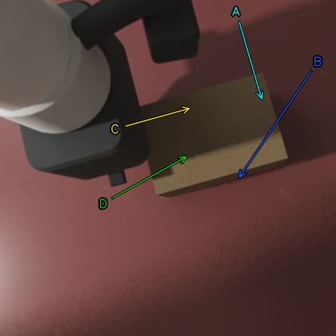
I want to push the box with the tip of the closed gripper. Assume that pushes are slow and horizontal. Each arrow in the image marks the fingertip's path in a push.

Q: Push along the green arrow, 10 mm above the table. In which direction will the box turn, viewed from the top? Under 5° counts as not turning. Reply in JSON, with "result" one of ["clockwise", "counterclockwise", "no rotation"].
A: {"result": "no rotation"}
